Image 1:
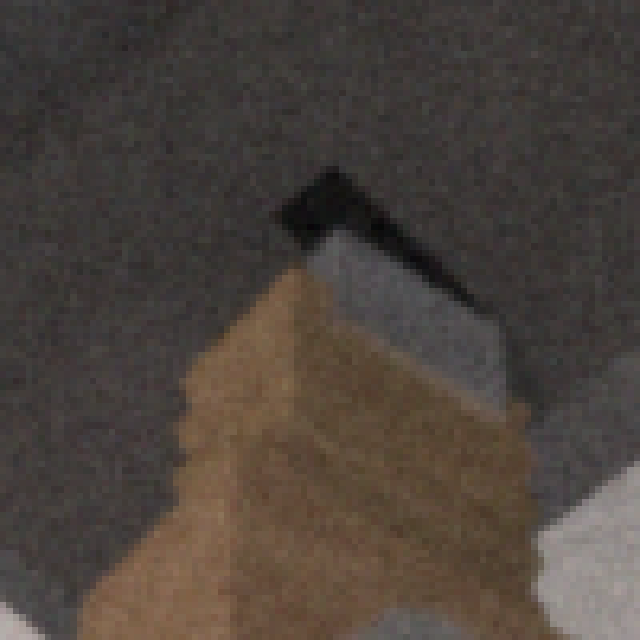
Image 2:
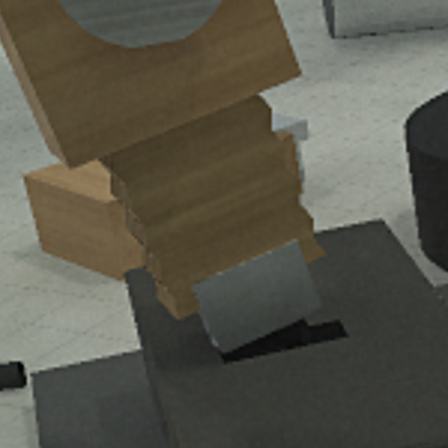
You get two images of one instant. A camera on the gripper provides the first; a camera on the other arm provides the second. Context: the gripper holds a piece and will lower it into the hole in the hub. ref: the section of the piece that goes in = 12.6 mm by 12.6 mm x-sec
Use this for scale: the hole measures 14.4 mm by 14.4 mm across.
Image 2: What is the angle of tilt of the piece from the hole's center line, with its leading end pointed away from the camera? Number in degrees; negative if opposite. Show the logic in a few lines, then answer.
If it were straight, the piece would be seen about 67° from end-on
It's seen about 72° from end-on
Its tail end leans 72 - 67 = 5° away from the camera, so its leading end points toward the camera
Answer: -5
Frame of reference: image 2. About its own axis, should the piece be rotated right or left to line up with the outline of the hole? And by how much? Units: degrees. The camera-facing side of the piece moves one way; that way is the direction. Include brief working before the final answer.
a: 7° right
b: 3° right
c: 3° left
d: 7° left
Across its leading end, its midline runs from (210, 341) to (305, 299)
Matched to the hole, that would run from (209, 339) to (307, 300)
So it's rolled about 7° right
Answer: d
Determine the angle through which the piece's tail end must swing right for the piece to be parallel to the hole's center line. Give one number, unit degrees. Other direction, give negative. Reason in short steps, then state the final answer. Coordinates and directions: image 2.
Leading end at (258, 319)
30 mm back along its center line: (156, 71)
If it were straight, that would be at (209, 63)
The difference has a component of 53.4 px left
At about 9.48 px/mm, that's 53.4 / 9.48 = 5.6 mm
Its tail end leans asin(5.6 / 30) = 11° that way, so its leading end points right
Answer: 11
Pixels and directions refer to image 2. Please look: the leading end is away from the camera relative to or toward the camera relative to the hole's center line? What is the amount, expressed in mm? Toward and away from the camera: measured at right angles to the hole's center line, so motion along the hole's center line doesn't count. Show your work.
Image 2: leading end at (258, 319), hole at (275, 327)
Image 1: leading end at (357, 336), hole at (330, 310)
Let g be the gap along the axis, d the offset away from image 2's camera, and s the offset to the right in image 2
s ≈ -1.8 mm
In image 2 it looks 1.1 mm out along the axis: 0.92 g + 0.39 d = 1.1
In image 1 it looks 1.8 mm across the axis (right is positive): -0.7 d - 0.71 s = 1.8
Solving: g = 1.5 mm, d = -0.7 mm
Answer: toward, 0.7 mm
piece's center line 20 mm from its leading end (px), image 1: (357, 566)
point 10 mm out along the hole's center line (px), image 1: (319, 390)
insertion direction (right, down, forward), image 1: [0.00, -0.56, 0.83]
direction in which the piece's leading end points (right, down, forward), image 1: [-0.05, -0.71, 0.70]
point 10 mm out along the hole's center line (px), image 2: (260, 246)
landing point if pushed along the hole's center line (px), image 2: (261, 332)
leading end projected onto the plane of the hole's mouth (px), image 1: (358, 324)
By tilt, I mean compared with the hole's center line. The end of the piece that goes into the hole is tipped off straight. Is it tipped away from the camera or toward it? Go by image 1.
toward
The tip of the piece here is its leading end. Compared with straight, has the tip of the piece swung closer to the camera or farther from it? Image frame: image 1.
closer
